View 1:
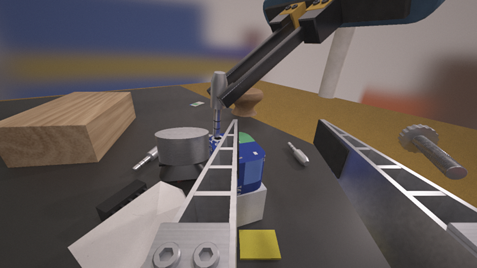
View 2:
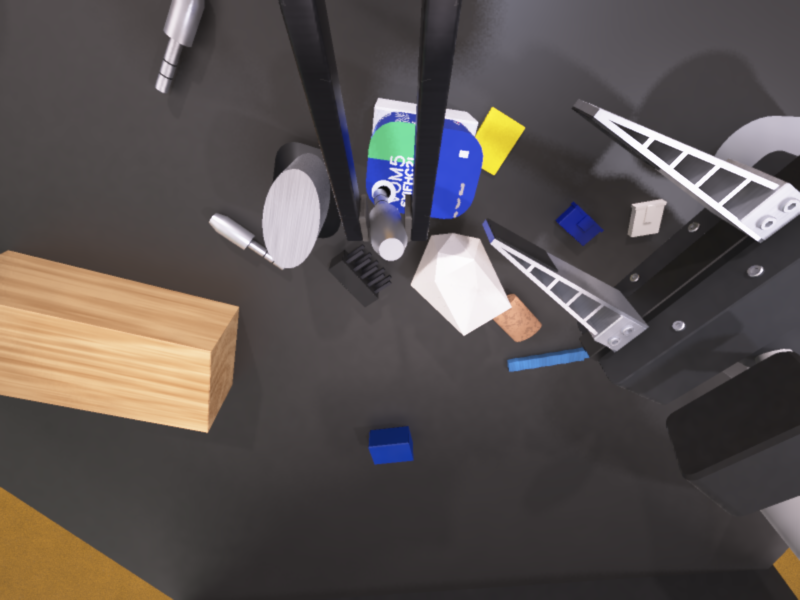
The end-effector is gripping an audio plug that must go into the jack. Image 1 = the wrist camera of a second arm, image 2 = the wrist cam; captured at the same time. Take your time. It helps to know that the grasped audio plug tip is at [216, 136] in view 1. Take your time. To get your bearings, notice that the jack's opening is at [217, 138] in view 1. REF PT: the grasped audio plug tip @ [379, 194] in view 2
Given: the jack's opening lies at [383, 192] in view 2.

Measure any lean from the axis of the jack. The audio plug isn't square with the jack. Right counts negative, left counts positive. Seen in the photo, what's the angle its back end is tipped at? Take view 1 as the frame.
-3°
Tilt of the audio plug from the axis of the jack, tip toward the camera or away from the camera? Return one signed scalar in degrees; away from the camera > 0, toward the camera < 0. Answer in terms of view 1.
6
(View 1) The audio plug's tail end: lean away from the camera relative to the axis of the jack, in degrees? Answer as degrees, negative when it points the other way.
-6
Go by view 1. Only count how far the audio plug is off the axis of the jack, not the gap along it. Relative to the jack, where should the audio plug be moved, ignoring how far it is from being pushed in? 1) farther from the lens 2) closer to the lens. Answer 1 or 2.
2
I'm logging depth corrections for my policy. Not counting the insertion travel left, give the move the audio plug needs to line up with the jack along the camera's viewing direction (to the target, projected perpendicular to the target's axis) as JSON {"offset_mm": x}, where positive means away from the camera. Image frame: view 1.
{"offset_mm": -1.5}
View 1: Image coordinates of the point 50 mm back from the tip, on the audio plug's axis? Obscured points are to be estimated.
[219, 82]
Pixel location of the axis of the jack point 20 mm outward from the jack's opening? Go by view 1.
[217, 117]
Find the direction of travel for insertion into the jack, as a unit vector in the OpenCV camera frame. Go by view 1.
[-0.05, 0.90, 0.44]
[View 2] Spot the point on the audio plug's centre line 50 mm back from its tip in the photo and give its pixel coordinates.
[389, 239]
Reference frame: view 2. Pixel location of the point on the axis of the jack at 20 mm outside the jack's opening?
[382, 207]
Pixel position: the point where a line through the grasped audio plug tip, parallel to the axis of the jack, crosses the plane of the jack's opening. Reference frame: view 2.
[379, 193]
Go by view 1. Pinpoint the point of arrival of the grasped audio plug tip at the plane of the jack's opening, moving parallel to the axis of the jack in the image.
[216, 137]
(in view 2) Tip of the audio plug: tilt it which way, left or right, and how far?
7° to the right
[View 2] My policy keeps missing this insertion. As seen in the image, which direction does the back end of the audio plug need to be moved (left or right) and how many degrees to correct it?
Left, 7 degrees
